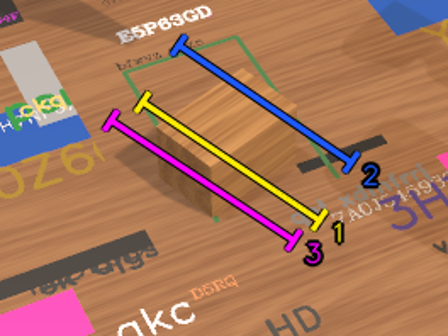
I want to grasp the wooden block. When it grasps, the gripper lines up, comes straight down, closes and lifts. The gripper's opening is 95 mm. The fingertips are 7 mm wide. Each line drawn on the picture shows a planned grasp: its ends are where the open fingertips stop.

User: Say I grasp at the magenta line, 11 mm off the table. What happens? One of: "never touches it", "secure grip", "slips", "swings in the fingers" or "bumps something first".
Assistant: secure grip
